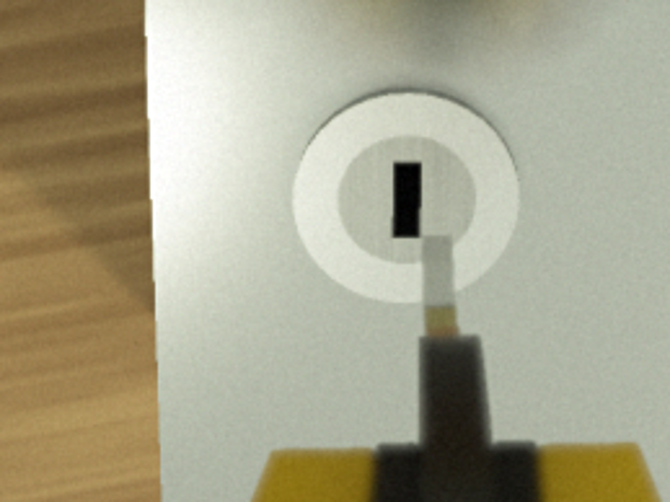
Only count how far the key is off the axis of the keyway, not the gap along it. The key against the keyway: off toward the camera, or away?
toward the camera
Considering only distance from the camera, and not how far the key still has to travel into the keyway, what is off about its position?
It is too close to the camera
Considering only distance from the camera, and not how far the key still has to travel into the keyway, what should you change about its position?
Move it farther from the camera
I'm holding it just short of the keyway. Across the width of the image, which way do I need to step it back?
To the left.
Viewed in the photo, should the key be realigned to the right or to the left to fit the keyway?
Left
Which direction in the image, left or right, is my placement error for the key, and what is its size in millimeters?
Right, 2.6 mm
